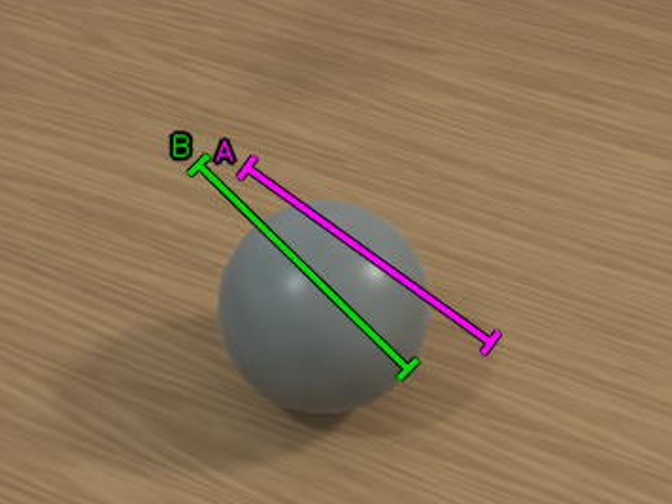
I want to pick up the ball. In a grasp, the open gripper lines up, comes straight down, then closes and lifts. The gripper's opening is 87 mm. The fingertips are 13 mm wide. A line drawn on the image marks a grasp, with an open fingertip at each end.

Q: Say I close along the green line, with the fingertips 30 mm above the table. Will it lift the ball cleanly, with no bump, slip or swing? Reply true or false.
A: true
